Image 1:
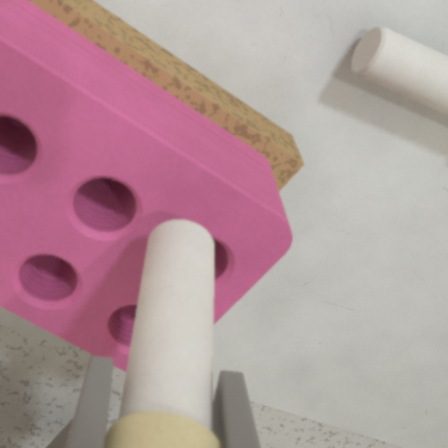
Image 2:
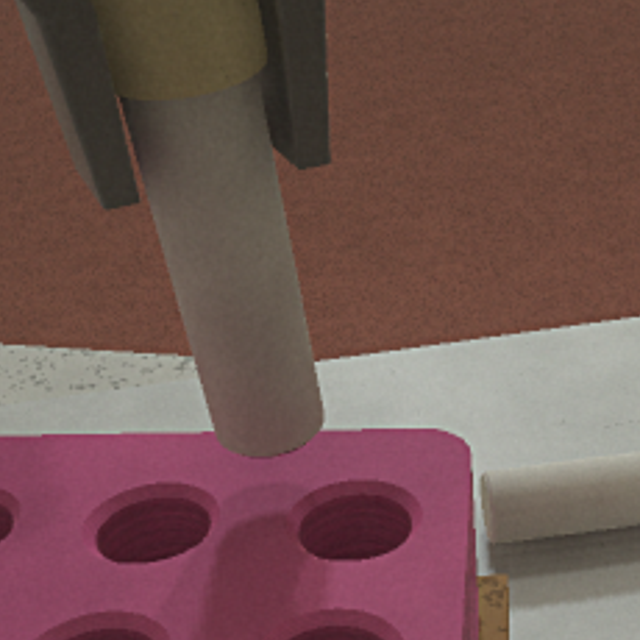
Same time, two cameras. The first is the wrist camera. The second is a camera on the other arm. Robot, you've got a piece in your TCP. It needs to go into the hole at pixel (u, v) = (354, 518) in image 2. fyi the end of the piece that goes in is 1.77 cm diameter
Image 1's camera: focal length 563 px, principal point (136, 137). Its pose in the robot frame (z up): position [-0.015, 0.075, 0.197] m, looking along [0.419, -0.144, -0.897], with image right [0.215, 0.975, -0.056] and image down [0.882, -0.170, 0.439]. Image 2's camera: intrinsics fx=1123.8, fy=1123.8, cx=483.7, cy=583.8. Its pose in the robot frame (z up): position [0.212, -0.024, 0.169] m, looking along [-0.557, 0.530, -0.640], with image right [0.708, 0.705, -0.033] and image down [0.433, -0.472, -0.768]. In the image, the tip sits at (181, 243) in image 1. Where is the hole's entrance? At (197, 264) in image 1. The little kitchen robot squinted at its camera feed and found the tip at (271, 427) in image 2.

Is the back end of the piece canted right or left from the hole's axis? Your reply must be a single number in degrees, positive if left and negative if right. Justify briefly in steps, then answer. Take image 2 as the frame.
Tip at (271, 427)
50 mm back along its center line: (196, 118)
If it were straight, that would be at (213, 105)
The difference has a component of 17.4 px left
At about 7.71 px/mm, that's 17.4 / 7.71 = 2.3 mm
Its back end leans asin(2.3 / 50) = 3° that way, so its tip points right
Answer: 3
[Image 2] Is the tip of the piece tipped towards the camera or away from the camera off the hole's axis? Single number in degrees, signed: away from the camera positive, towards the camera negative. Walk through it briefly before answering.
Tip at (271, 427)
50 mm back along its center line: (196, 118)
If it were straight, that would be at (213, 105)
The difference has a component of 9.5 px towards the camera
At about 2.3 px/mm, that's 9.5 / 2.3 = 4.1 mm
Its back end leans asin(4.1 / 50) = 5° that way, so its tip points away from the camera
Answer: 5
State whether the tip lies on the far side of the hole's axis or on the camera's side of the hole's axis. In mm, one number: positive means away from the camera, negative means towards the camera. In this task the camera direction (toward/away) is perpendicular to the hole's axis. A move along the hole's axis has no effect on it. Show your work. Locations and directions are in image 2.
Image 2: tip at (271, 427), hole at (354, 518)
Image 1: tip at (181, 243), hole at (197, 264)
Let g be the gap along the axis, d the offset away from image 2's camera, and s the offset to the right in image 2
s ≈ -10.9 mm
In image 2 it looks 16.3 mm out along the axis: 0.81 g + 0.59 d + 0.02 s = 16.3
In image 1 it looks -5.5 mm out along the axis: 0.63 g - 0.7 d + 0.35 s = -5.5
Solving: g = 11.3 mm, d = 12.5 mm
Answer: 12.5
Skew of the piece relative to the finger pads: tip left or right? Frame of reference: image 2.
right
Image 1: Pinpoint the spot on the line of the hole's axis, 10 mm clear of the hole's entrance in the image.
(199, 287)
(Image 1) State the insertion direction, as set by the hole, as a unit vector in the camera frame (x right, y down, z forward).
[0.06, -0.44, 0.90]
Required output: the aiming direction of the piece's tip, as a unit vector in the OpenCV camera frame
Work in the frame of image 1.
[0.13, -0.49, 0.86]
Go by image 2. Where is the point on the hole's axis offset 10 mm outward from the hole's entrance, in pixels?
(347, 466)
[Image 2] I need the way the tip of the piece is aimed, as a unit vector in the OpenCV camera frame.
[0.06, 0.71, 0.71]
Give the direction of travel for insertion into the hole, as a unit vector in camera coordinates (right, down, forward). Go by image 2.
[0.03, 0.77, 0.64]
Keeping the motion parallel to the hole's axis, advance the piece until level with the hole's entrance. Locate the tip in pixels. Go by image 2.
(281, 484)
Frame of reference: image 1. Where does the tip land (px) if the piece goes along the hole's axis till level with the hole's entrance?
(180, 219)
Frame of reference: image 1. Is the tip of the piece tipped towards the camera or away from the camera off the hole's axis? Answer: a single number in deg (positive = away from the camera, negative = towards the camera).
-3
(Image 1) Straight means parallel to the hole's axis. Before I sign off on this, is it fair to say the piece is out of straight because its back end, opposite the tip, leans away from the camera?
Yes
